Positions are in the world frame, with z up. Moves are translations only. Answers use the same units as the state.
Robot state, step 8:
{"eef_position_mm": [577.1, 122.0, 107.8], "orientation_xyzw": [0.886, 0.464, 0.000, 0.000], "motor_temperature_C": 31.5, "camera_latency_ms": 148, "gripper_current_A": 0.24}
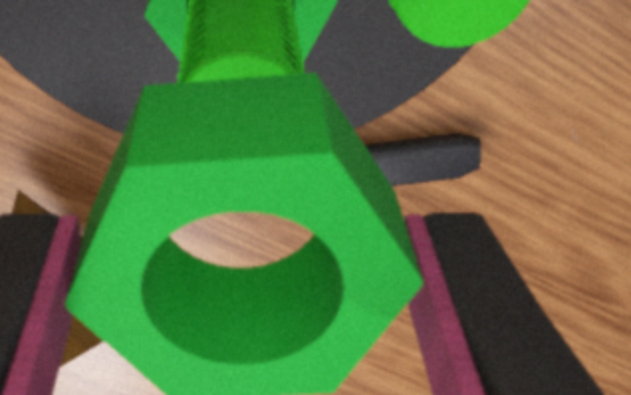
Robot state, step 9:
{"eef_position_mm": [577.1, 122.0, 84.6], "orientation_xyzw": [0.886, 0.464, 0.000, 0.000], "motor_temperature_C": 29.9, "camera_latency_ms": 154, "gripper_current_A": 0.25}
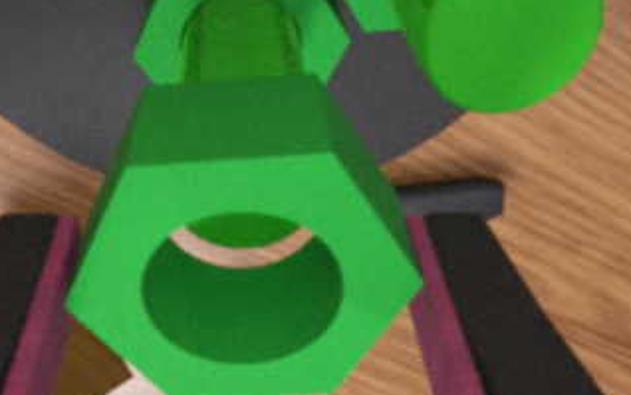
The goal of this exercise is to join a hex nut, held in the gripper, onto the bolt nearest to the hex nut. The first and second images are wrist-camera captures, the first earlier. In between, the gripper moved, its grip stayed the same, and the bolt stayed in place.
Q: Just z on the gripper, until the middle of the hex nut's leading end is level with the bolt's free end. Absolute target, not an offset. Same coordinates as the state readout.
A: [577.1, 122.0, 82.3]
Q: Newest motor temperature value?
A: 29.9 C
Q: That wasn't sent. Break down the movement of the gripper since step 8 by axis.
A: [0.0, 0.0, -23.2]
